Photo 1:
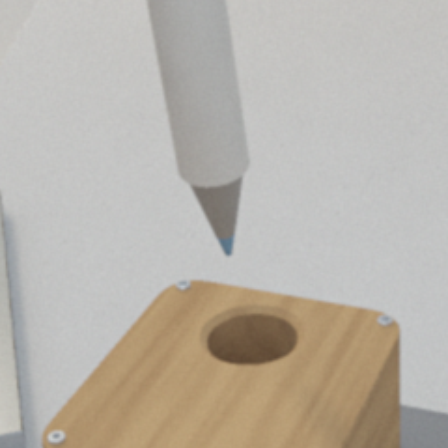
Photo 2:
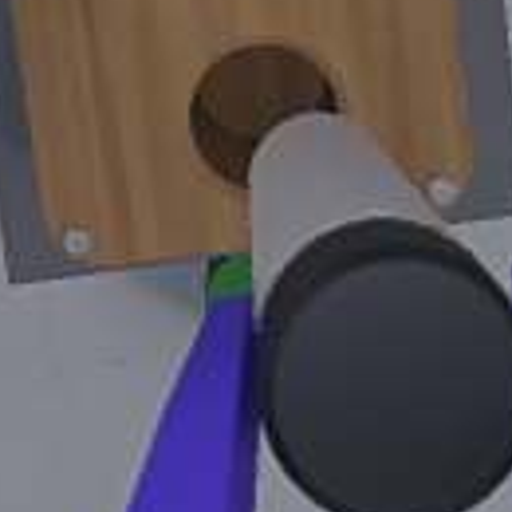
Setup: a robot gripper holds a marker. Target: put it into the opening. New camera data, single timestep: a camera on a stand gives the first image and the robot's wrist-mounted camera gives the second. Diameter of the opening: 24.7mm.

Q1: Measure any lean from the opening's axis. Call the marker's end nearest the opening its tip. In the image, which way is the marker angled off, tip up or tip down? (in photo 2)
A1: Tip down

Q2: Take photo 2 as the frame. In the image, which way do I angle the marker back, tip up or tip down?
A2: Tip up
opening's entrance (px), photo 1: (252, 333)
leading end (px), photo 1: (228, 254)
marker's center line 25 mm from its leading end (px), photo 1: (216, 177)
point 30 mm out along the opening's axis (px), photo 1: (247, 237)
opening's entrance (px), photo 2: (264, 120)
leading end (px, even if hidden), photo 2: (309, 159)
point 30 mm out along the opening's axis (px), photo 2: (268, 168)
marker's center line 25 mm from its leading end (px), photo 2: (316, 178)
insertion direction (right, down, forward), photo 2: [-0.06, -0.11, 0.99]
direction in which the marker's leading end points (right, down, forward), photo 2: [-0.06, 0.05, 1.00]
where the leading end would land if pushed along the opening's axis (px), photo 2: (302, 123)
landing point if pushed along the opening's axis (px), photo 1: (233, 327)

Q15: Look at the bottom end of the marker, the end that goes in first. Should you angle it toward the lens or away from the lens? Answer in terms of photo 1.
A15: toward

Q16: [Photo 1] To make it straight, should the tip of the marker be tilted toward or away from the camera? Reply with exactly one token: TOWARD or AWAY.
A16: TOWARD
